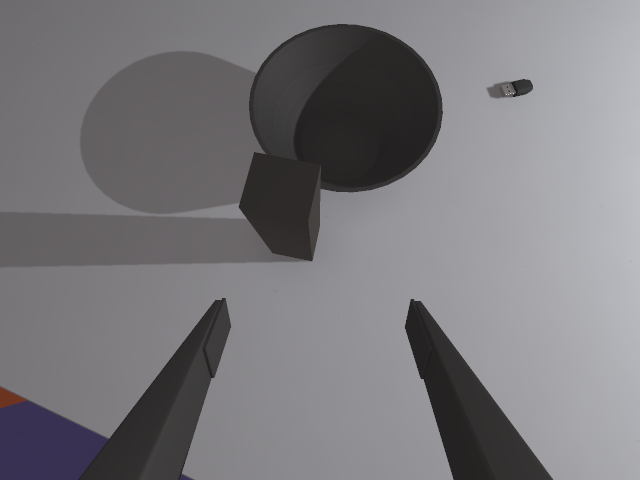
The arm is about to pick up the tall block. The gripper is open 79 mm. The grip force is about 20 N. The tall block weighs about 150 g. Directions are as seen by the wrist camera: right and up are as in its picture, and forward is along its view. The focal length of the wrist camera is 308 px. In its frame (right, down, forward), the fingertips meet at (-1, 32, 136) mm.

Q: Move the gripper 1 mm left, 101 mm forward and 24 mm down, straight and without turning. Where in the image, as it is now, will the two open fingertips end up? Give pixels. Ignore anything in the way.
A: (266, 313) and (369, 313)

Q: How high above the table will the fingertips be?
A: 40 mm

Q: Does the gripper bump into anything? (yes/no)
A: no

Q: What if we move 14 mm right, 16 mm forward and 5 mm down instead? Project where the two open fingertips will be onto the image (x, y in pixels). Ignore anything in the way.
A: (266, 313) and (426, 314)

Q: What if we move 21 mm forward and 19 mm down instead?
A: (240, 340) and (395, 341)

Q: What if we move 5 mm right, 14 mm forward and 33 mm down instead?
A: (246, 373) and (409, 374)
